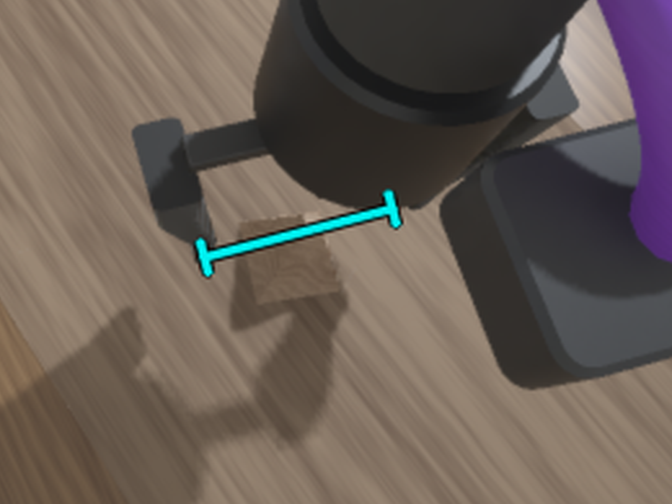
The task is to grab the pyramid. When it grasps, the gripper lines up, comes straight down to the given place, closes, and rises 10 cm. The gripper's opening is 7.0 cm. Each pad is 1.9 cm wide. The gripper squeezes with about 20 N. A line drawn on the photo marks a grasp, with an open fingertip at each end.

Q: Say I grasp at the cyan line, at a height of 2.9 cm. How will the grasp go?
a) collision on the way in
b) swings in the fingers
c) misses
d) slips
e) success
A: e
